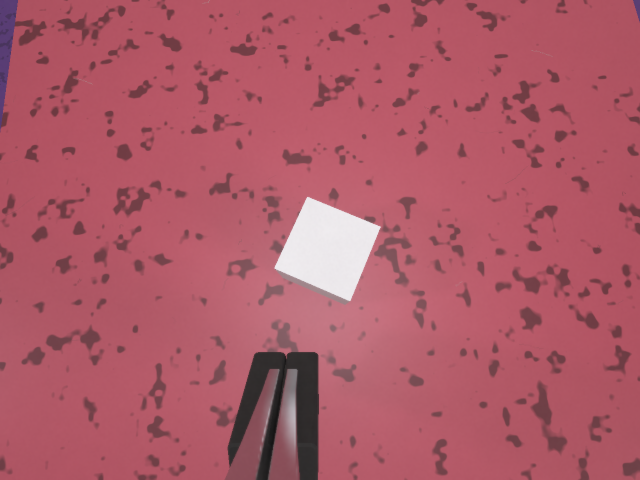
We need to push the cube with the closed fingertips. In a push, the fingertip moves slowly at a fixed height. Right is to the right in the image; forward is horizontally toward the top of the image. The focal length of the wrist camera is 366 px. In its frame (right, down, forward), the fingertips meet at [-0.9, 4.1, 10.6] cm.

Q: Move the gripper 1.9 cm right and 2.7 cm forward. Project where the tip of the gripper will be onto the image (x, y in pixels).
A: [351, 285]

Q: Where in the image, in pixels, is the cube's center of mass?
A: [327, 254]

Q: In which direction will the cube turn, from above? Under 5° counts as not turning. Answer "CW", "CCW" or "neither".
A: CCW

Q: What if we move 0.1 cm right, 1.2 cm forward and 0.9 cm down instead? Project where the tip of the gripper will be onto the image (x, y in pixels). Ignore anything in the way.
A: [293, 335]

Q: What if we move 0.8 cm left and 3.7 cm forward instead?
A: [263, 254]
